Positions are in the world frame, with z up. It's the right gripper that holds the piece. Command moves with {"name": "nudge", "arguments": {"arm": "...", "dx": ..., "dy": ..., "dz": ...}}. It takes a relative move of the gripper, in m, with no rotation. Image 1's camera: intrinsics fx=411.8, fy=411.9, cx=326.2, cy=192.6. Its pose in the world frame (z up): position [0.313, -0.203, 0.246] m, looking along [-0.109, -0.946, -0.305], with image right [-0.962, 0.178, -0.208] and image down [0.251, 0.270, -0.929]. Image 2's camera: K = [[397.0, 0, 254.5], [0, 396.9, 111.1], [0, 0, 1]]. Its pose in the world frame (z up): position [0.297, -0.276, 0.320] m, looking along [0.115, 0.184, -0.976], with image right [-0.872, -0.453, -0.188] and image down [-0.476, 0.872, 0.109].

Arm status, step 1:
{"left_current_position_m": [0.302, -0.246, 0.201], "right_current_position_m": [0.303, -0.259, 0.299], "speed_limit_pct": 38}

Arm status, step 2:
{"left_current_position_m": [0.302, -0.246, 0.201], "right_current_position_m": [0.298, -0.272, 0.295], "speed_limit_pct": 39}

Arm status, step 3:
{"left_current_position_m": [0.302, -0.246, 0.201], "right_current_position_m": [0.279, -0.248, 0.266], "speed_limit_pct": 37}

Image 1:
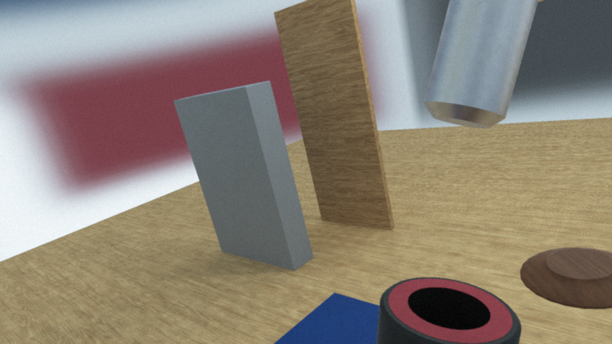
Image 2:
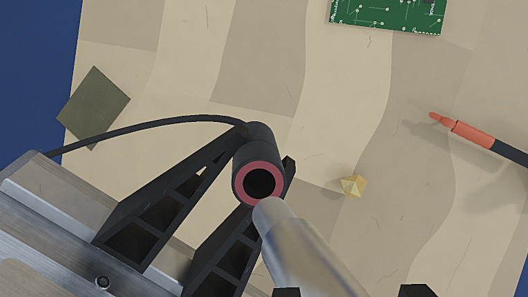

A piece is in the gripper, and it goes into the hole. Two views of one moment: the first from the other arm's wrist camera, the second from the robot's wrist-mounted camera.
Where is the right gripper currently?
[0.279, -0.248, 0.266]

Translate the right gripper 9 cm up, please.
{"name": "nudge", "arguments": {"arm": "right", "dx": 0.000, "dy": 0.000, "dz": 0.090}}

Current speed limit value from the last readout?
37%

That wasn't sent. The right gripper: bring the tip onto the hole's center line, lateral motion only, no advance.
{"name": "nudge", "arguments": {"arm": "right", "dx": 0.000, "dy": 0.002, "dz": 0.000}}

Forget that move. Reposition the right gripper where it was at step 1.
{"name": "nudge", "arguments": {"arm": "right", "dx": 0.024, "dy": -0.011, "dz": 0.033}}
